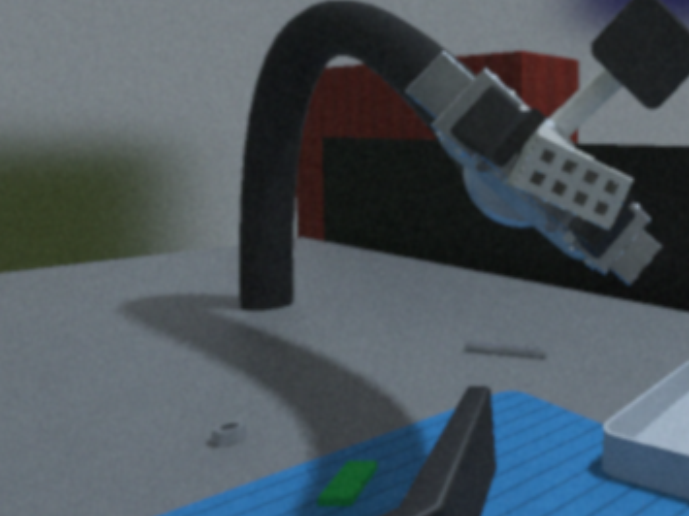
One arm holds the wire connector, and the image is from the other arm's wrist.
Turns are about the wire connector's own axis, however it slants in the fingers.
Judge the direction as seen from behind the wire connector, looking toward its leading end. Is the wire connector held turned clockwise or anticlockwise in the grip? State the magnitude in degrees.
16.0° clockwise

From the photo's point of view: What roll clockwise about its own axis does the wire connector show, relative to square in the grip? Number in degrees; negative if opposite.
-16.0

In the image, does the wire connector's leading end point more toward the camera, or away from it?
Toward
